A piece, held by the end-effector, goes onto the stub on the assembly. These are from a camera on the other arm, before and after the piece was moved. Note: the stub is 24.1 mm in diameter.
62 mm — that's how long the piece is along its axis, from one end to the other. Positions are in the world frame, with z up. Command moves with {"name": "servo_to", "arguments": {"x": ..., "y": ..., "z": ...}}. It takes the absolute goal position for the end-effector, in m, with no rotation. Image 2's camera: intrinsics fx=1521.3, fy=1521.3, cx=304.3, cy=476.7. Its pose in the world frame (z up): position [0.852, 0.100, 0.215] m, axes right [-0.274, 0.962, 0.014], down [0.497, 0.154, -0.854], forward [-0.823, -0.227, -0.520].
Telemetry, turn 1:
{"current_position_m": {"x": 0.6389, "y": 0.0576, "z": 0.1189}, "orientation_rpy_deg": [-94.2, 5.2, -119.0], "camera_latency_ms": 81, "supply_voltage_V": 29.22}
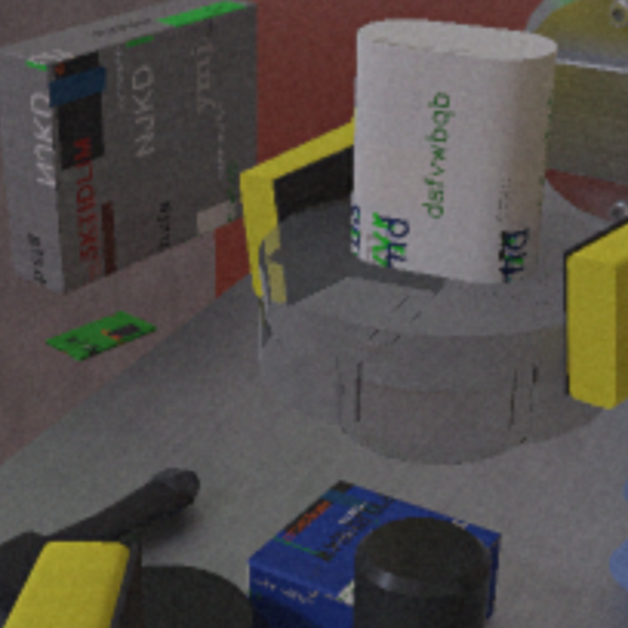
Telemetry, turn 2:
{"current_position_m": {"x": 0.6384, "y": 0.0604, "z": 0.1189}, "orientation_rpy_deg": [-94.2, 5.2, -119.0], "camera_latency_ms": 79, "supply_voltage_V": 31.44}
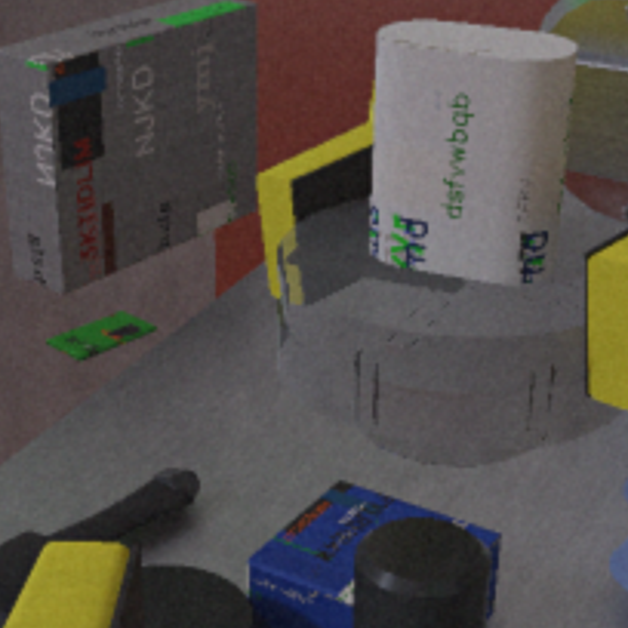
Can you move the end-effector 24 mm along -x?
{"name": "servo_to", "arguments": {"x": 0.6144, "y": 0.0604, "z": 0.1189}}
